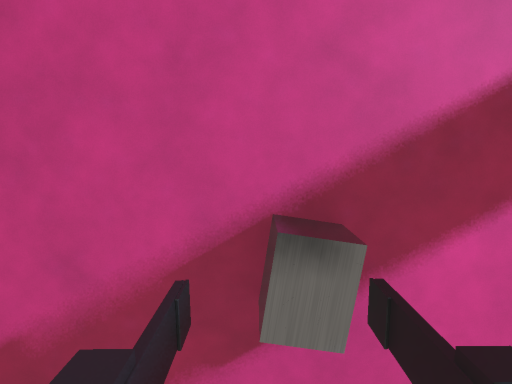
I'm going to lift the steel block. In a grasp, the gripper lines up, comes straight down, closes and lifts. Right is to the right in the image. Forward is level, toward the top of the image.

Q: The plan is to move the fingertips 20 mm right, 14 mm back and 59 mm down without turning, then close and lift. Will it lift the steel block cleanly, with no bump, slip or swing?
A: Yes.
